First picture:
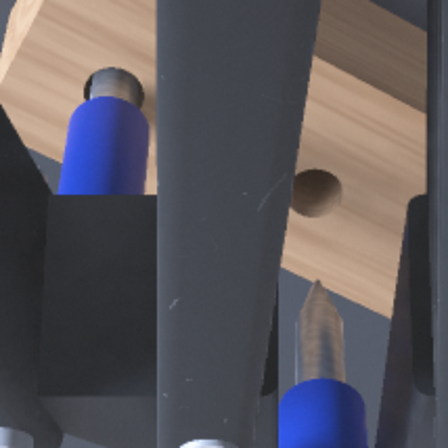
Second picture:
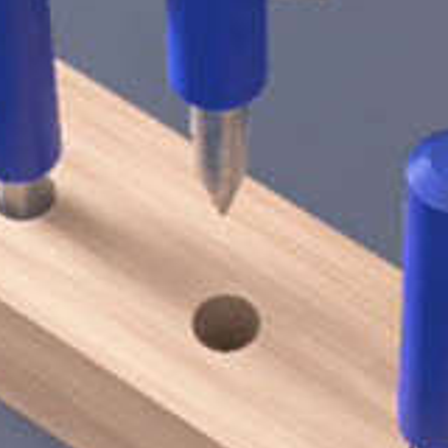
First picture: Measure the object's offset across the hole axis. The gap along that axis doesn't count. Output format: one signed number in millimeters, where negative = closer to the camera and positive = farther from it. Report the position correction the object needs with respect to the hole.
0.6
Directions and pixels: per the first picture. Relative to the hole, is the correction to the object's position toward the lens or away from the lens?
Away from the lens
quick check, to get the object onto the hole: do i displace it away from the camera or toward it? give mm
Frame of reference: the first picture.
away from the camera, 0.6 mm
